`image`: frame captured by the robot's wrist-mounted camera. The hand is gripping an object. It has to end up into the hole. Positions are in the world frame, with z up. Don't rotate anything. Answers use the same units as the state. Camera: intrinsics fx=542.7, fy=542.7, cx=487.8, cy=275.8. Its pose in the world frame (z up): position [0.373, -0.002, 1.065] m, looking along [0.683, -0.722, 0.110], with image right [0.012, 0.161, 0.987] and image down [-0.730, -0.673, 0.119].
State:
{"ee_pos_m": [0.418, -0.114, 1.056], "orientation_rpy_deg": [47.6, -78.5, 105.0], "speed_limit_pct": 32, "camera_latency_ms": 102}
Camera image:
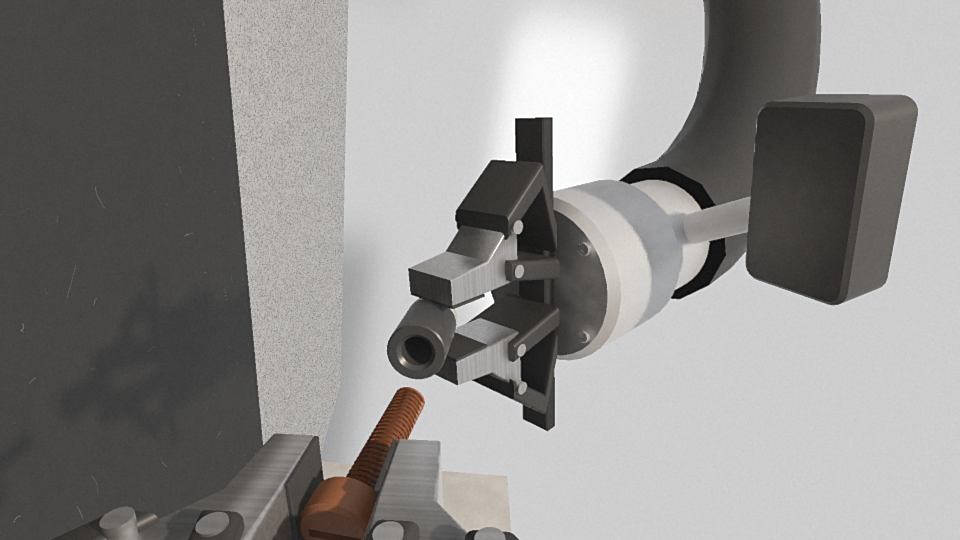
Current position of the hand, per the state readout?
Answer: [0.418, -0.114, 1.056]

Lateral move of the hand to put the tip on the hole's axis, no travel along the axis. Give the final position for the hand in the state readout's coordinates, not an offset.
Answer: [0.419, -0.113, 1.053]
